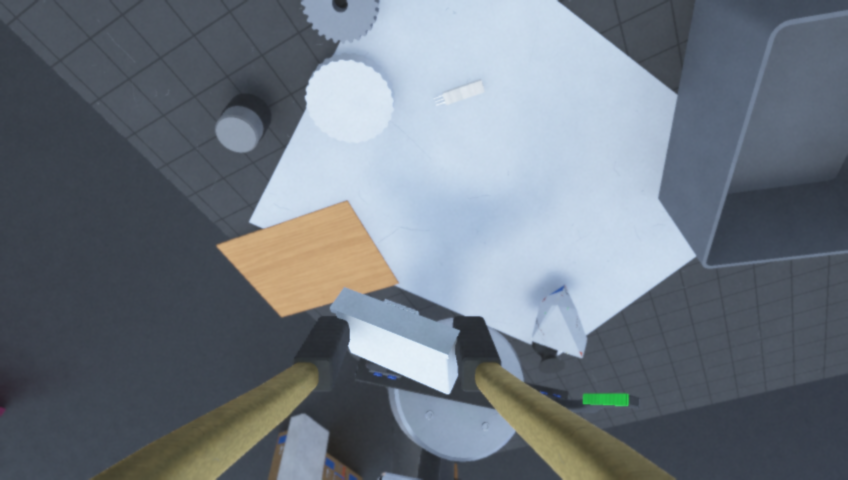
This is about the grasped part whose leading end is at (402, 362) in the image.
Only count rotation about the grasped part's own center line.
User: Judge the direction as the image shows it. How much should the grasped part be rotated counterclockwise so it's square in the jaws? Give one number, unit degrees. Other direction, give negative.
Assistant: 26
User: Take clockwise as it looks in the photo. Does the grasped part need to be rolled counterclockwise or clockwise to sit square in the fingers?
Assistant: counterclockwise
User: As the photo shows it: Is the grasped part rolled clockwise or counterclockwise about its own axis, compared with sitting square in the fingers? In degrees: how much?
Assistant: clockwise, 26 deg
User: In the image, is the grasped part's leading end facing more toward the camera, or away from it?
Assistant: away
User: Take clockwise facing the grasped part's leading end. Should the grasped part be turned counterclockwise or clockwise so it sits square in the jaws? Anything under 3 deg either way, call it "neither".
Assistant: clockwise
